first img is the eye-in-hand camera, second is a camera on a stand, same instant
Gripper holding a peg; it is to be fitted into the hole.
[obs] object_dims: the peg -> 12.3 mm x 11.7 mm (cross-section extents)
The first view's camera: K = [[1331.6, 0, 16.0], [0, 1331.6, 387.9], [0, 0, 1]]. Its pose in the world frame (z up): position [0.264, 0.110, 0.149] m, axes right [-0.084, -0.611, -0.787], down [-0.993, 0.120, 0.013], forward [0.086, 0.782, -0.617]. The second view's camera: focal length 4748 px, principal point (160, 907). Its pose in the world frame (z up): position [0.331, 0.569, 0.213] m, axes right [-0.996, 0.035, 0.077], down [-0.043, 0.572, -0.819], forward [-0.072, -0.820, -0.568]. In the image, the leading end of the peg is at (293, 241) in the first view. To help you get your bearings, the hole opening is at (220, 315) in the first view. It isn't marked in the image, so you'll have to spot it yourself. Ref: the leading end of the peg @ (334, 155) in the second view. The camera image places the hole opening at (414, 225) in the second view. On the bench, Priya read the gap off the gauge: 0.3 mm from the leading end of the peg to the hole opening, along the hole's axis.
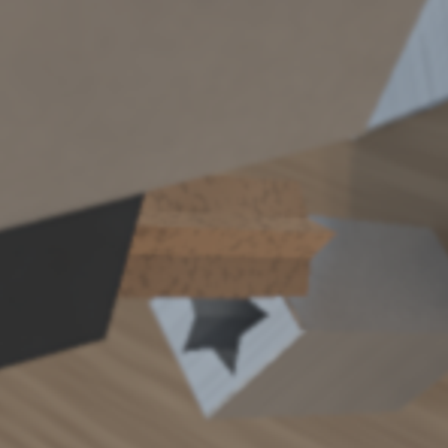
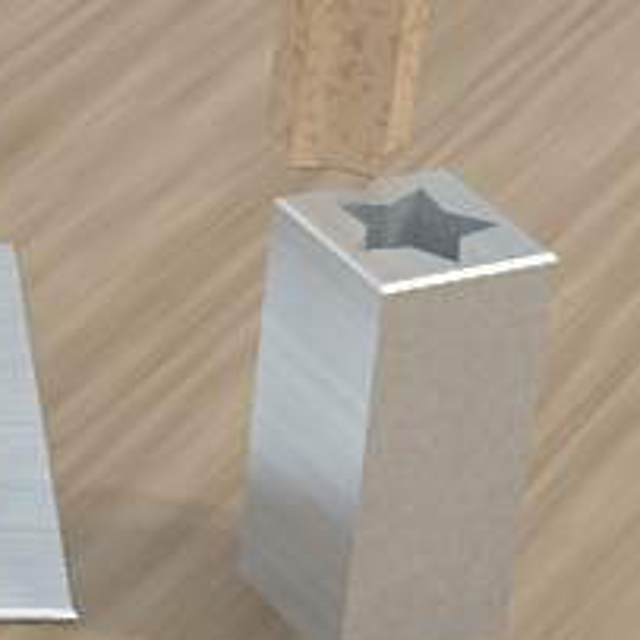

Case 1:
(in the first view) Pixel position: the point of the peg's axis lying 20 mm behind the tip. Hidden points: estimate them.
(160, 237)
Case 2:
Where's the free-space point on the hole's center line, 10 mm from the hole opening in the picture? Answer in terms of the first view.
(156, 313)
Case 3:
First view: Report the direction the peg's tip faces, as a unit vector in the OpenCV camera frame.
[0.78, -0.05, 0.63]
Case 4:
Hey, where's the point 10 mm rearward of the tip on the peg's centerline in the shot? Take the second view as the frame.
(350, 46)
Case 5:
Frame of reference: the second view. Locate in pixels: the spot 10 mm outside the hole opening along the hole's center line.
(428, 115)
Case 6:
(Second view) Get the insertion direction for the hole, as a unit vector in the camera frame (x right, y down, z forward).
[-0.08, 0.82, 0.57]
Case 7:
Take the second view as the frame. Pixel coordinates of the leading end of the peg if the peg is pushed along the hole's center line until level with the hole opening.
(333, 158)
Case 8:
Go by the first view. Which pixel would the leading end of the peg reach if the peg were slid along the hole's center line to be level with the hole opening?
(295, 242)
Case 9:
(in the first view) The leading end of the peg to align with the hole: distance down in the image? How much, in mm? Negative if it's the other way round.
8.5
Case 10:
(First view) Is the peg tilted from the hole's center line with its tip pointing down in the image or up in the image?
up
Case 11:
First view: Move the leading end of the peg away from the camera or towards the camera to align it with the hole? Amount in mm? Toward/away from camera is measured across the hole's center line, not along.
away, 10.1 mm
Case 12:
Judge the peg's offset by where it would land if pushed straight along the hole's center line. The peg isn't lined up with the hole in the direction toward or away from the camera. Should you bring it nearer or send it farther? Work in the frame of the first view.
Farther
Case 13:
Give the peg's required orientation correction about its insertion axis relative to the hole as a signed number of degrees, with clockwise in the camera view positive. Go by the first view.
5°
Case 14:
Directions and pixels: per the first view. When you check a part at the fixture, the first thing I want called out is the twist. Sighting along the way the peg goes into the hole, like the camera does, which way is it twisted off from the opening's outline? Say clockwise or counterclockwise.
counterclockwise
